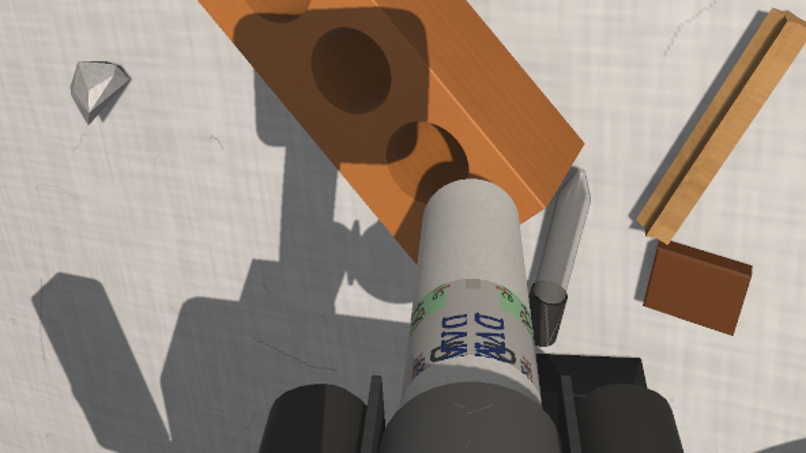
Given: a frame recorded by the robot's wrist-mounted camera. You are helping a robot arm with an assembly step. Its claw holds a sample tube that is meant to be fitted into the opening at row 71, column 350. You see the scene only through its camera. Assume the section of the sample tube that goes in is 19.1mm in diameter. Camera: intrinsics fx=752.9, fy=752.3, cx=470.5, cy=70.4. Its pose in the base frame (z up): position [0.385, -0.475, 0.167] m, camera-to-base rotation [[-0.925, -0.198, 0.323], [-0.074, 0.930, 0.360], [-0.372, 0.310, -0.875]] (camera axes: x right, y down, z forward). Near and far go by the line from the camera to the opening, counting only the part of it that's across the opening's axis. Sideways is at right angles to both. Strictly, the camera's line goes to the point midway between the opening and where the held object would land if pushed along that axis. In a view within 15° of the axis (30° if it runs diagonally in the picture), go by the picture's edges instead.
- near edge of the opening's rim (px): (377, 43)
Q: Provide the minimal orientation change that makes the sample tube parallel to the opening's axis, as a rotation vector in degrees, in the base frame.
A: [-3, 22, 0]
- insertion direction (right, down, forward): [0.37, -0.31, 0.88]
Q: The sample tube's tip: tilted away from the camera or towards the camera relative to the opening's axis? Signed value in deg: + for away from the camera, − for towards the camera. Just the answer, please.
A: 16
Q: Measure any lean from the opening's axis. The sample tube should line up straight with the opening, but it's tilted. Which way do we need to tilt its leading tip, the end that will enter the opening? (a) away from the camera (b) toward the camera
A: b
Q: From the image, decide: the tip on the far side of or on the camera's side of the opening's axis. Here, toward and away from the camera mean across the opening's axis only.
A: camera's side
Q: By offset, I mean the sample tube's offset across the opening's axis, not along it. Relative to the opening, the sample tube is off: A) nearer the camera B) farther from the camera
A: A
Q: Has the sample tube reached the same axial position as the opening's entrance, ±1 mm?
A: no
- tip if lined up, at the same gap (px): (324, 87)
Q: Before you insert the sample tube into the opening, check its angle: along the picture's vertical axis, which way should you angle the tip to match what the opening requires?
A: Down
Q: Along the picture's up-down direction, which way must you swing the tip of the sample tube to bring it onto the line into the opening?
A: Downward
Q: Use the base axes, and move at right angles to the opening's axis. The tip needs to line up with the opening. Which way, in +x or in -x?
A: +x
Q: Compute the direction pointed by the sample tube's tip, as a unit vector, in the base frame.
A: [0.37, 0.05, -0.93]
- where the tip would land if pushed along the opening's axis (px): (489, 196)
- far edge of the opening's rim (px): (324, 97)
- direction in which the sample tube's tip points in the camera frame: [0.00, -0.32, 0.95]
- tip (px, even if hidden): (471, 219)
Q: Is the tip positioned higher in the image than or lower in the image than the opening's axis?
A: lower
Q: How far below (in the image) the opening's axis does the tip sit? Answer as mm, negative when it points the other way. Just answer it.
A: 39.6
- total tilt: 22°
